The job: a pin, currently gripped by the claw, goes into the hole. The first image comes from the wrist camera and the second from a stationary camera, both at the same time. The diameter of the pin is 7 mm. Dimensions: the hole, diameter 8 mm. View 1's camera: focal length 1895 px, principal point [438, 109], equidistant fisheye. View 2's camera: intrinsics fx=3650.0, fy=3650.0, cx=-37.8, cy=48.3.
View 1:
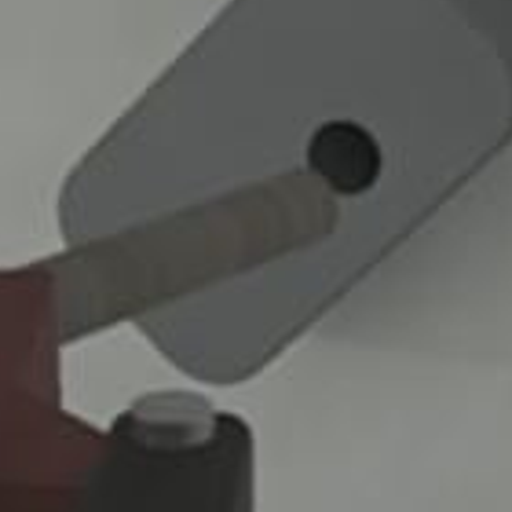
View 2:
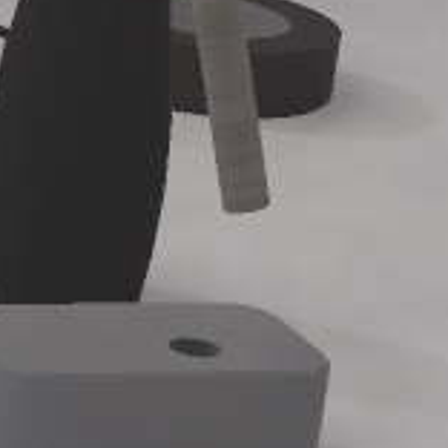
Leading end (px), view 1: [309, 203]
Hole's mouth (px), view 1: [344, 158]
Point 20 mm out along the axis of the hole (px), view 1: [275, 212]
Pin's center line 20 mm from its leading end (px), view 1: [162, 260]
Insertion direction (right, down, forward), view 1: [0.27, -0.23, 0.94]
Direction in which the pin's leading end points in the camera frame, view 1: [0.55, -0.19, 0.81]
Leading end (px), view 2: [247, 208]
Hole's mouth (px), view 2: [195, 347]
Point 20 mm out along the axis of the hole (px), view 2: [214, 218]
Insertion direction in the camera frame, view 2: [-0.12, 0.96, 0.26]
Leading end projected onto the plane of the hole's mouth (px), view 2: [225, 351]
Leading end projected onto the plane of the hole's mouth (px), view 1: [382, 144]
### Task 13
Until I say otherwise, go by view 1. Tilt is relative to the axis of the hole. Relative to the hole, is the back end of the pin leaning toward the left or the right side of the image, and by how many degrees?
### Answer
Toward the left side, 17 degrees
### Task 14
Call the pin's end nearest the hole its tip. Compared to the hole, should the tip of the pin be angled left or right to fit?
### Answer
Left.
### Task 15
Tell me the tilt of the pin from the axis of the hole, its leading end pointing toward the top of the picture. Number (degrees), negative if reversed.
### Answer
0
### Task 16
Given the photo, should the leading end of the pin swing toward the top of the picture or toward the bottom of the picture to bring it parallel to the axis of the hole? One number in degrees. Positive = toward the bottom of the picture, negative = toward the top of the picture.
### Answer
0
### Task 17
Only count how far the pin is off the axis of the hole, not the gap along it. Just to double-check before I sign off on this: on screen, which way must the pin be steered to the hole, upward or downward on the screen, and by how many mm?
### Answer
Downward, 1.7 mm
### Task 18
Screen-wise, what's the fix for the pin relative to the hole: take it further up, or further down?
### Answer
Take it further down on the screen.
